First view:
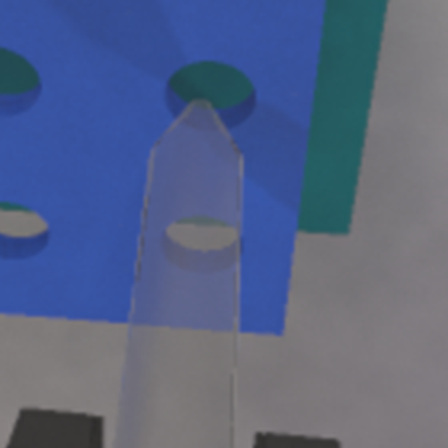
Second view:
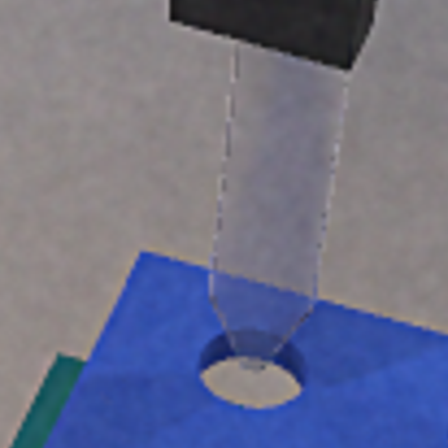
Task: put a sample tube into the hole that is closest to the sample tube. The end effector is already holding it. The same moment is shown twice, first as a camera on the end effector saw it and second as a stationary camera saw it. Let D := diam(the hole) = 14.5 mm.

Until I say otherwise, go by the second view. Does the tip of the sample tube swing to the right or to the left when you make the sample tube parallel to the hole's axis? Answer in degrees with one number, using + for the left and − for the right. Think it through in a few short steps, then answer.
Tip at x=252, y=362
30 mm back along its center line: x=275, y=186
If it were straight, that would be at x=277, y=188
The difference has a component of 2.3 px to the left
At about 8.25 px/mm, that's 2.3 / 8.25 = 0.3 mm
Its back end leans asin(0.3 / 30) = 1° that way, so its tip points to the right
So: 1

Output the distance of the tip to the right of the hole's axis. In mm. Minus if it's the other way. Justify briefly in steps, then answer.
Tip at x=252, y=362, hole at x=253, y=367
Gap along the axis ≈ 2.5 mm
Pushed straight in, it lands at x=250, y=375
Its miss has a component of 1.1 px to the left
Scale that way ≈ 7.66 px/mm
Offset = 1.1 / 7.66 = 0.1 mm
So: -0.1

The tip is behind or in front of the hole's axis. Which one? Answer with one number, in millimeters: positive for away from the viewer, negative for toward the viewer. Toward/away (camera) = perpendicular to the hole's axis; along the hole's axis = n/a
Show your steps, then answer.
The second view: tip at x=252, y=362, hole at x=253, y=367
The first view: tip at x=200, y=107, hole at x=210, y=97
Let g be the gap along the axis, d the offset away from the second view's camera, and s the offset to the right in the second view
s ≈ -0.1 mm
In the second view it looks 0.7 mm out along the axis: 0.71 g + 0.71 d = 0.7
In the first view it looks -1.4 mm across the axis (right is positive): 0.98 d + 0.2 s = -1.4
Solving: g = 2.4 mm, d = -1.4 mm
So: -1.4

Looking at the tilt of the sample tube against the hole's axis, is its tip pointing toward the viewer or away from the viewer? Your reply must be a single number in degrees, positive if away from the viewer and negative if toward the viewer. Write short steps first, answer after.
Tip at x=252, y=362
30 mm back along its center line: x=275, y=186
If it were straight, that would be at x=277, y=188
The difference has a component of 2.1 px away from the viewer
At about 5.39 px/mm, that's 2.1 / 5.39 = 0.4 mm
Its back end leans asin(0.4 / 30) = 1° that way, so its tip points toward the viewer
So: -1
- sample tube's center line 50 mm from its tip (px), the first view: x=179, y=380
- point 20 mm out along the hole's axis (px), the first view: x=202, y=188
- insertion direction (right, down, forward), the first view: [0.07, -0.58, 0.81]
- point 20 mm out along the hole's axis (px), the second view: x=269, y=256
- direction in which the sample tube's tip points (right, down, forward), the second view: [-0.06, 0.73, 0.68]
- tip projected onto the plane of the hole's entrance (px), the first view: x=201, y=97

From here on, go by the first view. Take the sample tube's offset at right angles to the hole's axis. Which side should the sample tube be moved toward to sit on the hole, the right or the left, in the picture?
right
